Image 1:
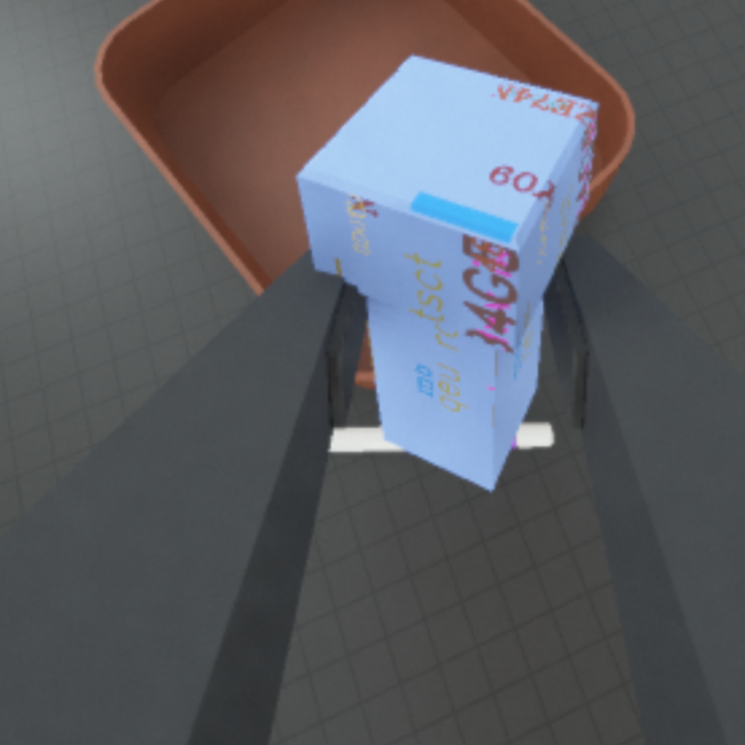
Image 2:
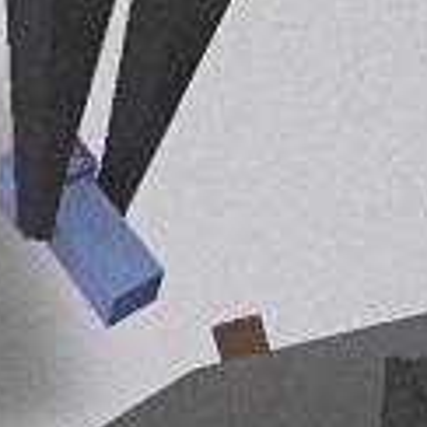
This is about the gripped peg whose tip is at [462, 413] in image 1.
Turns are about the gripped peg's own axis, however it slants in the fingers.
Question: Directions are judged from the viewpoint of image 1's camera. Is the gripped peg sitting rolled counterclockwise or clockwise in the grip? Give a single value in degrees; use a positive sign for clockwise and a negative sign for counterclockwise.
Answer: 25.6
